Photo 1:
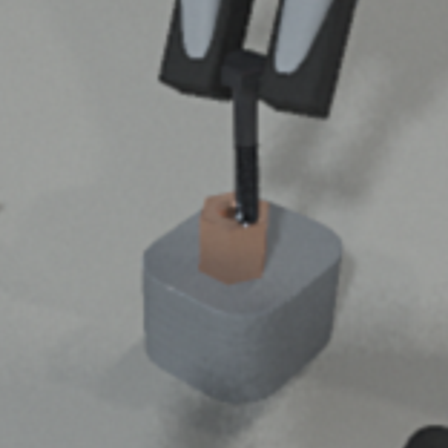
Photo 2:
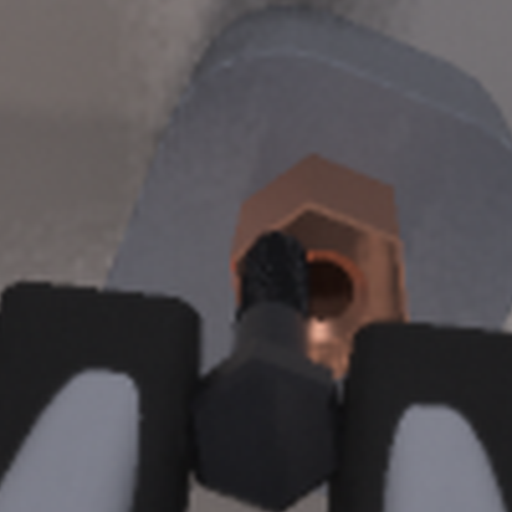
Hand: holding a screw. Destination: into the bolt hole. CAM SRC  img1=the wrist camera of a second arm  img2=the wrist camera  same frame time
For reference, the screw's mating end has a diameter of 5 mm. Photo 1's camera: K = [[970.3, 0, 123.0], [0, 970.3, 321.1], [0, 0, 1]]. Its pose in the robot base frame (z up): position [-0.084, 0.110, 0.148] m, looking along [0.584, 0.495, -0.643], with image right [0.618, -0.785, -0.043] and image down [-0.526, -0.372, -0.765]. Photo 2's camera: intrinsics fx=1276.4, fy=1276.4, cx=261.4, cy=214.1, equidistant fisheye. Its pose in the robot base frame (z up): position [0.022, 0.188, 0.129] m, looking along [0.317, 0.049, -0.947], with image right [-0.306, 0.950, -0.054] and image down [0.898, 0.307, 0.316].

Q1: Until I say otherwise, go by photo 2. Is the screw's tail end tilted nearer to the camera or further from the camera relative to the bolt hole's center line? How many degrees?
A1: 6° nearer
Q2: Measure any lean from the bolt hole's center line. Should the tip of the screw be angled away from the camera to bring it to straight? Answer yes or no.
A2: no
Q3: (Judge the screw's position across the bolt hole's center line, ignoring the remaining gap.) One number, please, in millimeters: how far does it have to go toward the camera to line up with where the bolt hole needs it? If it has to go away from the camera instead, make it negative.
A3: -2.8 mm
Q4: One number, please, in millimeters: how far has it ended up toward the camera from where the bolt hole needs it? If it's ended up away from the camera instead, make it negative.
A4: +2.8 mm
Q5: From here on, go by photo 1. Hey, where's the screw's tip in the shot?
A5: (247, 218)
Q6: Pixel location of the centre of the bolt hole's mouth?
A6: (234, 209)
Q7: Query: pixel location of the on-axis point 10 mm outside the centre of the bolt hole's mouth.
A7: (236, 166)
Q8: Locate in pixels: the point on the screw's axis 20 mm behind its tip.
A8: (246, 134)
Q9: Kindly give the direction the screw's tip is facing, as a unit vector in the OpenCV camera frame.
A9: [0.10, 0.71, 0.70]
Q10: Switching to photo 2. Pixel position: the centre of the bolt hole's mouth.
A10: (320, 295)
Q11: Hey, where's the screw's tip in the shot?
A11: (276, 260)
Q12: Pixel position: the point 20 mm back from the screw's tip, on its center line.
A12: (271, 343)
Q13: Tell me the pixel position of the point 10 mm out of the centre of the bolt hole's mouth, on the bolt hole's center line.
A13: (319, 348)
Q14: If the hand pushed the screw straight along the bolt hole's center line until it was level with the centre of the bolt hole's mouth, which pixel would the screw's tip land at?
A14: (276, 258)
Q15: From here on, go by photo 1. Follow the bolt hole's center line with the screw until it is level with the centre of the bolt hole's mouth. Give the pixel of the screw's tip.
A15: (247, 219)
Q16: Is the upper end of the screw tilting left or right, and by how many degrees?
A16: Left, 3 degrees
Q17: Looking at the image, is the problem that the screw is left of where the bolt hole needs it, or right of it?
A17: It's right of it.
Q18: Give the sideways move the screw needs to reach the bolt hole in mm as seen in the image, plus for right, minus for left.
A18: -2.6 mm
